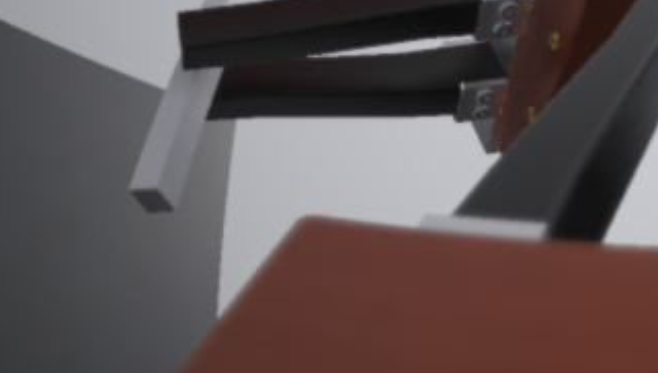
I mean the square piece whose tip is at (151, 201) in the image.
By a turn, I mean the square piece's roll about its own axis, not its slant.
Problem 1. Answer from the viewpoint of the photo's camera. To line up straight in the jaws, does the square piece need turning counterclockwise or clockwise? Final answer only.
clockwise
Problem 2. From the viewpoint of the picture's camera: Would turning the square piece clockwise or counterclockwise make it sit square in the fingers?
clockwise
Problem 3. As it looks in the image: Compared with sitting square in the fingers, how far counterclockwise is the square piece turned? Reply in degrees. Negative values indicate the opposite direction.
27
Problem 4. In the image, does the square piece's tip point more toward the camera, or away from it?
toward
